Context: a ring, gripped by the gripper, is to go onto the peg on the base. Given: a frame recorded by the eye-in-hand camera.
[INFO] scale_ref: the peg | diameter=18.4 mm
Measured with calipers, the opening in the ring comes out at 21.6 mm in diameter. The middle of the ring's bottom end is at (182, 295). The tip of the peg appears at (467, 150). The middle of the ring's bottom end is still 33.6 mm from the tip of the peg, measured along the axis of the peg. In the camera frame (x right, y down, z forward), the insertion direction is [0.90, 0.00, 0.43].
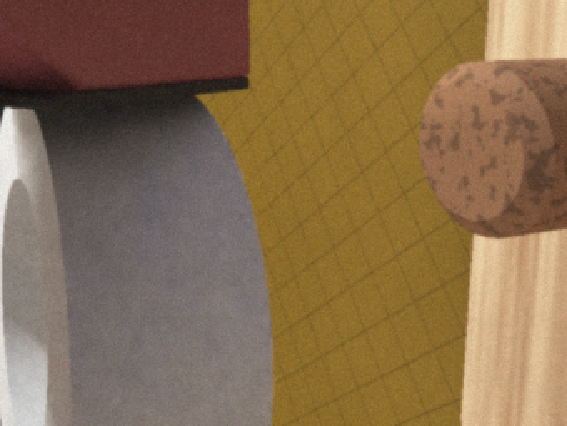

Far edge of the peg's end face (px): (420, 159)
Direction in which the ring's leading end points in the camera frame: [0.95, 0.00, 0.32]
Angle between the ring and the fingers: 36°
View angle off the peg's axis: 45°
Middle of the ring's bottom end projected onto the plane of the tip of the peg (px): (471, 250)
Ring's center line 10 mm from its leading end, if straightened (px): (73, 312)
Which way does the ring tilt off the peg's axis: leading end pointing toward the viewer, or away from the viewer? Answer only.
Toward
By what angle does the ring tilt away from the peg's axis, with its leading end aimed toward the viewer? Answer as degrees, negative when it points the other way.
6
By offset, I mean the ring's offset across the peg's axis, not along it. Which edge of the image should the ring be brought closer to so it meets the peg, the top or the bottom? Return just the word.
top
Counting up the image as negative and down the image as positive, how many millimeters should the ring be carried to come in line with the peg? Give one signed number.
-10 mm
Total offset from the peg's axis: 10 mm
